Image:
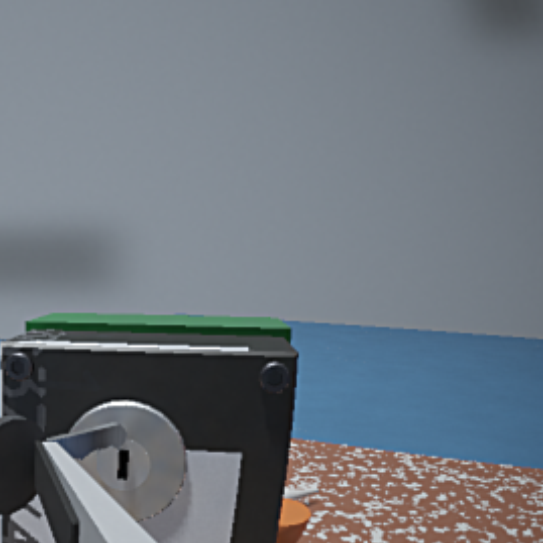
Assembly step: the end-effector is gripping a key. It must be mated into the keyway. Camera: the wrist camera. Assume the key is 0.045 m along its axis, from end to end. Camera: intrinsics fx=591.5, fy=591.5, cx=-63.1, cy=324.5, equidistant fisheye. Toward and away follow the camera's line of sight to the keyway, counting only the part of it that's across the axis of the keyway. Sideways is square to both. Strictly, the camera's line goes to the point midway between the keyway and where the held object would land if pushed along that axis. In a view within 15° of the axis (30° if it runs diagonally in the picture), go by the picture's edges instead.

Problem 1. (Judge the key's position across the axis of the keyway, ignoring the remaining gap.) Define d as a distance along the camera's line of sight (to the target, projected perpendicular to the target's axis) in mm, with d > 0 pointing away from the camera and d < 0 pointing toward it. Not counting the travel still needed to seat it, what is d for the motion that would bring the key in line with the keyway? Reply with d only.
6.7
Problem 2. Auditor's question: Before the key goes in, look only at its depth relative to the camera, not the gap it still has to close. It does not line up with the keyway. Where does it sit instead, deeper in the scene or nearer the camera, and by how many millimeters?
Nearer the camera, 6.7 mm
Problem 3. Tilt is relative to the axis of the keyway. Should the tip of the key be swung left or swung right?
It should be swung left.
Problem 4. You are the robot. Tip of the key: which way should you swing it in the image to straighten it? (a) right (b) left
b
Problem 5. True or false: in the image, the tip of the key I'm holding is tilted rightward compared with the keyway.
True
